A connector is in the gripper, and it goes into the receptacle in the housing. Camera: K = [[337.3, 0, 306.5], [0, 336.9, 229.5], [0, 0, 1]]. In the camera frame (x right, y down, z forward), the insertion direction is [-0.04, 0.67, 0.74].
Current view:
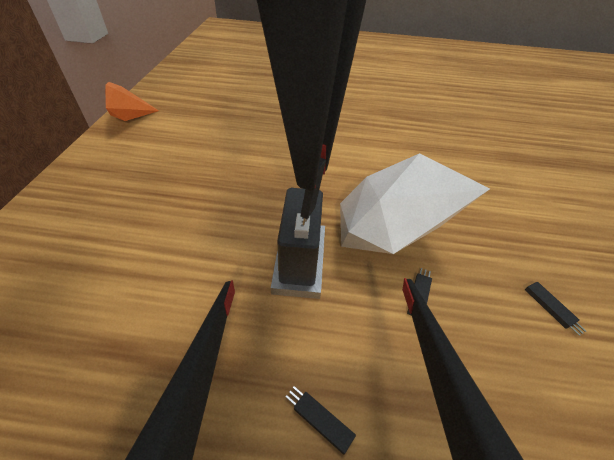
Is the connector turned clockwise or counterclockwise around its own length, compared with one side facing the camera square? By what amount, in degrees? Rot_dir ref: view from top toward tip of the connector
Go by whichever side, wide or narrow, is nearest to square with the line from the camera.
Can't tell exactly from this view: somewhere between 34° clockwise and 6° clockwise. A closer look or another angle would help.

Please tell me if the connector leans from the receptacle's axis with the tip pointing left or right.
Left

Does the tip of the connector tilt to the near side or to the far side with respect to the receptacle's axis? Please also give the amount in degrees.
0°

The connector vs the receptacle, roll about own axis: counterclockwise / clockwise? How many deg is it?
Hard to tell from this view: somewhere between 32° clockwise and 4° clockwise. A closer look or another angle would help.

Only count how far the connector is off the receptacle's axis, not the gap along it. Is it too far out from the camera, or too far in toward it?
Too far in toward the camera, 7 mm.

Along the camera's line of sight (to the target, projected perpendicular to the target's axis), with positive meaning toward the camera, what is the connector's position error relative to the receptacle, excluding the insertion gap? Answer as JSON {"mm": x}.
{"mm": 7}
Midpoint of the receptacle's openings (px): x=302, y=221
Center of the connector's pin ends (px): x=305, y=221
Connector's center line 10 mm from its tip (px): x=309, y=205
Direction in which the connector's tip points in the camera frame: [-0.14, 0.66, 0.74]
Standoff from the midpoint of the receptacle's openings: 7 mm
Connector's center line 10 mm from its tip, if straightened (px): x=306, y=205
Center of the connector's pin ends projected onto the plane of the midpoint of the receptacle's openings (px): x=305, y=231
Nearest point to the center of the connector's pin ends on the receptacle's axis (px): x=303, y=210
